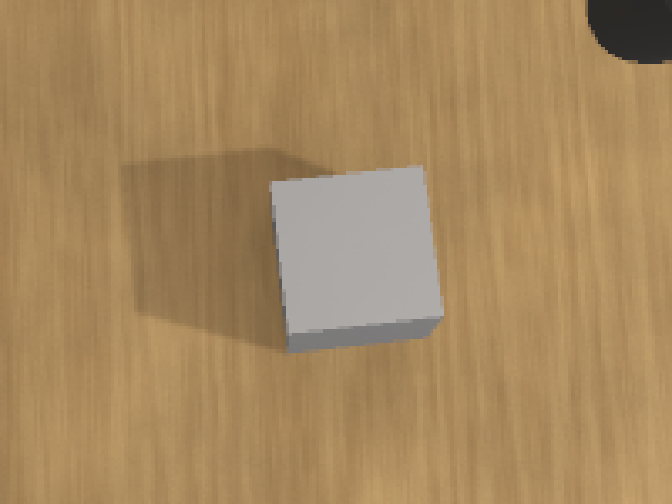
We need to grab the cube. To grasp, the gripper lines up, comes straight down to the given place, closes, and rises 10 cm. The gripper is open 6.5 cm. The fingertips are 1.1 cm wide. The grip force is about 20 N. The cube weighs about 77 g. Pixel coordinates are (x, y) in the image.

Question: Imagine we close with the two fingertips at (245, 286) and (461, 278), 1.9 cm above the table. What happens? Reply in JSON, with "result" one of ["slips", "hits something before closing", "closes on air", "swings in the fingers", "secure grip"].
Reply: {"result": "secure grip"}
